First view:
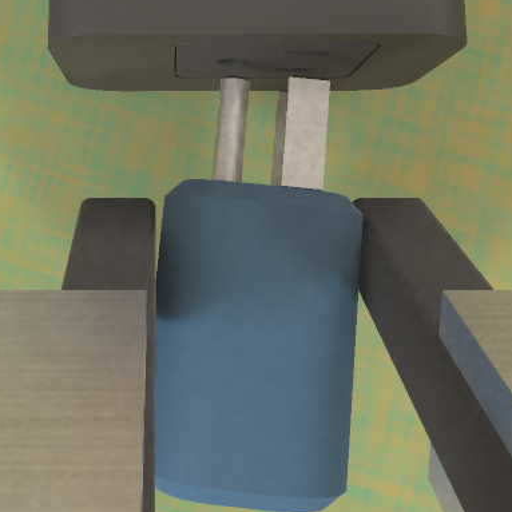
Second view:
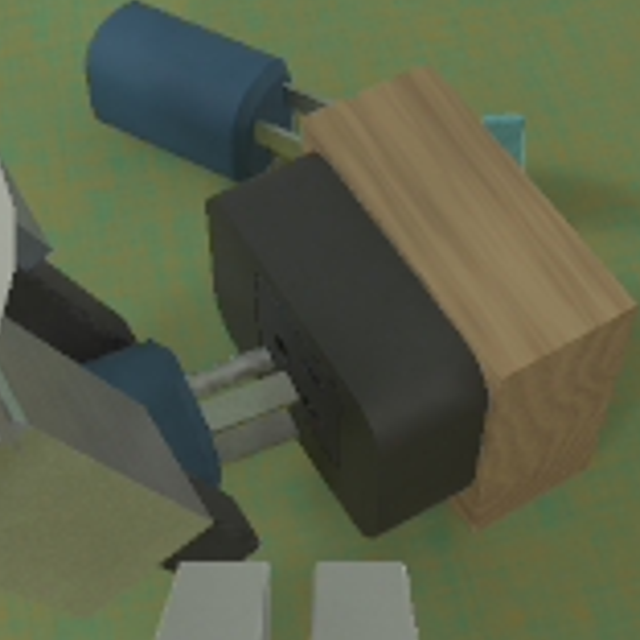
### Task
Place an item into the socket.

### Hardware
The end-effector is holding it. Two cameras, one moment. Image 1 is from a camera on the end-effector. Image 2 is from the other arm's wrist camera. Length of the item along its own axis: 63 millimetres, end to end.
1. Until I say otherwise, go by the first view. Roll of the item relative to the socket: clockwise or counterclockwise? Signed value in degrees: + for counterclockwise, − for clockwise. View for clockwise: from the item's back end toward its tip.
-1
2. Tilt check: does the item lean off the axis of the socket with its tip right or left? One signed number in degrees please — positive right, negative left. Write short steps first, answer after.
Tip at (271, 81)
50 mm back along its center line: (245, 401)
If it were straight, that would be at (279, 403)
The difference has a component of 33.6 px left
At about 6.59 px/mm, that's 33.6 / 6.59 = 5.1 mm
Its back end leans asin(5.1 / 50) = 6° that way, so its tip points right
Answer: 6
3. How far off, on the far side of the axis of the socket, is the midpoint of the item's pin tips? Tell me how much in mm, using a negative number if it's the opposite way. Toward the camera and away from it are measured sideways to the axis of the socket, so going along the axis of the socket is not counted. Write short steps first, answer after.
The first view: tip at (271, 81), socket at (269, 62)
The second view: tip at (283, 381), socket at (297, 372)
Let g be the gap along the axis, d the offset away from the first view's camera, and s the offset to the right in the first view
s ≈ 0.2 mm
In the first view it looks 3.2 mm out along the axis: 0.98 g + 0.2 d = 3.2
In the second view it looks 0.2 mm across the axis (down is positive): 0.58 d + 0.82 s = 0.2
Solving: g = 3.3 mm, d = 0.1 mm
Answer: 0.1
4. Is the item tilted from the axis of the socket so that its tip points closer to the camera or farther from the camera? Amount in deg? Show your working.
If it were straight, the item would be seen about 79° from end-on
It's seen about 79° from end-on
Its back end leans 79 - 79 = 0°
Answer: 0°
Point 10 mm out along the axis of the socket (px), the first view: (271, 122)
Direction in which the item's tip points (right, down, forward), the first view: [0.10, -0.98, 0.19]
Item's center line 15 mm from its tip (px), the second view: (207, 410)
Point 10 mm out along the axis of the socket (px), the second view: (250, 396)
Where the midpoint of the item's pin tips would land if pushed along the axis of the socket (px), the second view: (298, 373)
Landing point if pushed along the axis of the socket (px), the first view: (271, 62)
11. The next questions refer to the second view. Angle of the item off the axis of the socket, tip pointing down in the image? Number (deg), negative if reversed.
5
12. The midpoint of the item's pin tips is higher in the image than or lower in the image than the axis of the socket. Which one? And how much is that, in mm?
0.2 mm lower
